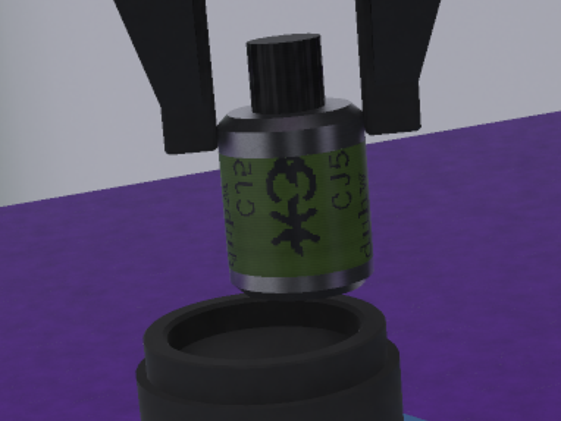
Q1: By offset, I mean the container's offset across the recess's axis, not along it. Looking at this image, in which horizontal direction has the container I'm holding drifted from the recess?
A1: To the right.
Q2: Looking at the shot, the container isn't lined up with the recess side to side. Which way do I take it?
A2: Left
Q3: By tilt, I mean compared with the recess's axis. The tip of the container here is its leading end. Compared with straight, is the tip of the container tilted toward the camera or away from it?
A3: The tip is tilted 2.3° toward the camera.
